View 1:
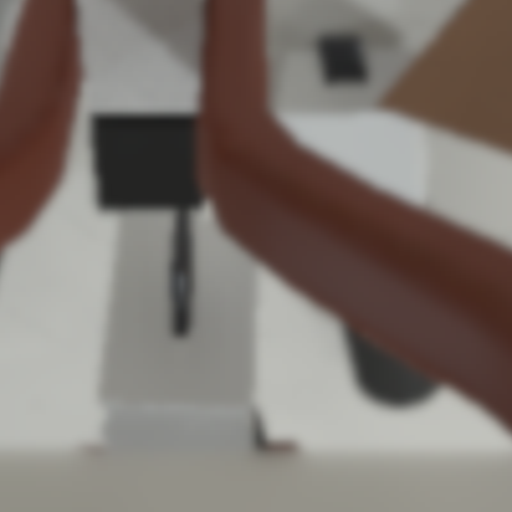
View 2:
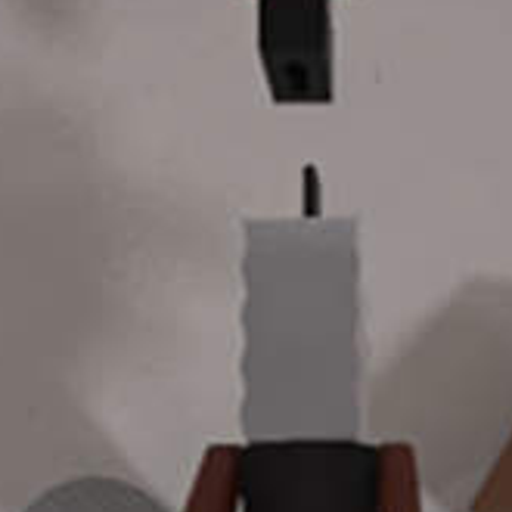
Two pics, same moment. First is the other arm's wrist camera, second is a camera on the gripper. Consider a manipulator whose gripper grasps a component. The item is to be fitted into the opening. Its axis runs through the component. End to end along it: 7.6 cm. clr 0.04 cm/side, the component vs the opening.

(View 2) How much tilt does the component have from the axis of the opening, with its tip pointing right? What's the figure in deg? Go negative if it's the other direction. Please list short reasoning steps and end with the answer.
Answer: Tip at [312, 174]
30 mm back along its center line: [310, 448]
If it were straight, that would be at [310, 448]
The difference has a component of 0.0 px right
At about 9.6 px/mm, that's 0.0 / 9.6 = 0.0 mm
Its rear end leans asin(0.0 / 30) = 0° that way
=> 0
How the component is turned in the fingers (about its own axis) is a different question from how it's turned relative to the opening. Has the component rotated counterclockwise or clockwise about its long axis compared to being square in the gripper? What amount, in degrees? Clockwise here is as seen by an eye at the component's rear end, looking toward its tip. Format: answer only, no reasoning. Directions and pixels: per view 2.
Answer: 4° counterclockwise
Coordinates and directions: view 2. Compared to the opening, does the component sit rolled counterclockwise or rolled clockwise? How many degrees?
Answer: 2° counterclockwise
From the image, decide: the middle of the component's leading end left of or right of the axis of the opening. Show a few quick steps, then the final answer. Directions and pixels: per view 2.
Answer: Tip at [312, 174], opening at [297, 80]
Gap along the axis ≈ 10.9 mm
Pushed straight in, it lands at [312, 81]
Its miss has a component of 15.0 px right
Scale that way ≈ 9.08 px/mm
Offset = 15.0 / 9.08 = 1.7 mm
=> right
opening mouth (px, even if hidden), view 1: [154, 149]
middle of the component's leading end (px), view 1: [181, 241]
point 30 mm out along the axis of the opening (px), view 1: [165, 385]
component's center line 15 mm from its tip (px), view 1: [184, 354]
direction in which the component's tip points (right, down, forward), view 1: [0.02, -0.75, -0.67]
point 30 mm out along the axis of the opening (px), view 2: [295, 346]
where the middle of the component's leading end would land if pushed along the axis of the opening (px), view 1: [178, 145]
